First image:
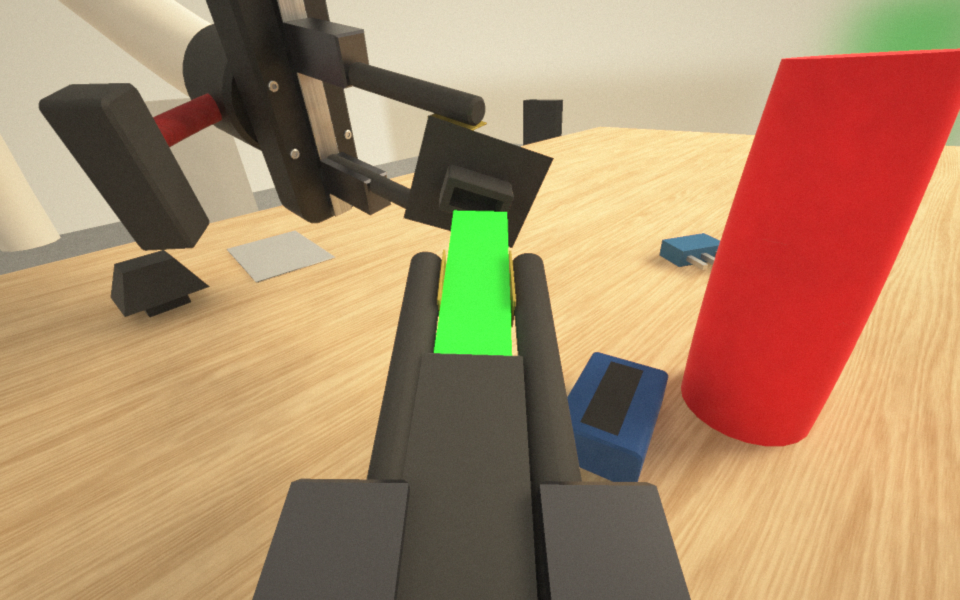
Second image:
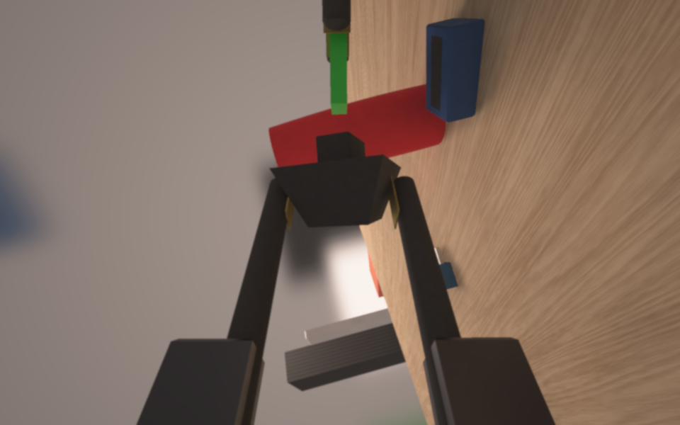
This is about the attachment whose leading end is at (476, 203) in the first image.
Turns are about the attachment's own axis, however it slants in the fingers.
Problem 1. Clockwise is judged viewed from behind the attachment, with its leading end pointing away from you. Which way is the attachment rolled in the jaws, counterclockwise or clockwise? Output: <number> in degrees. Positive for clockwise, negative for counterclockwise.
-18
